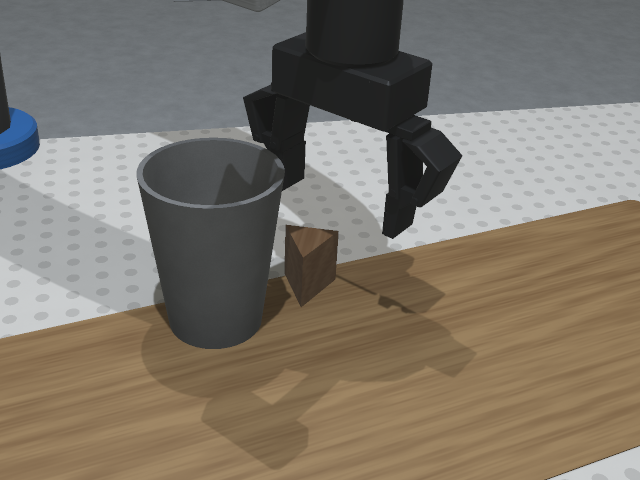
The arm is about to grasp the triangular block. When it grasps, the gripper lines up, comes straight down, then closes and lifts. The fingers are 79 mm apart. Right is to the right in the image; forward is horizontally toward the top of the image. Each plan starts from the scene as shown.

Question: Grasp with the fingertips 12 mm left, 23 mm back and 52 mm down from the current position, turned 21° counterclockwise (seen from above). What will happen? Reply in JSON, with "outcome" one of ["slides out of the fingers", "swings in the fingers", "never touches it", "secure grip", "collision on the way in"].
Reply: {"outcome": "collision on the way in"}

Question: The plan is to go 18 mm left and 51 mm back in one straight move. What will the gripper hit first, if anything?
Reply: The cup

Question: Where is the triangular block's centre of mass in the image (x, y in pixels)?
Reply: (308, 262)

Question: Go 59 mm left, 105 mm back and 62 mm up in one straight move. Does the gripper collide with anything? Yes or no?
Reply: Yes

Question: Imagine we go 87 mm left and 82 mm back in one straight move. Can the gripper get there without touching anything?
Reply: No.
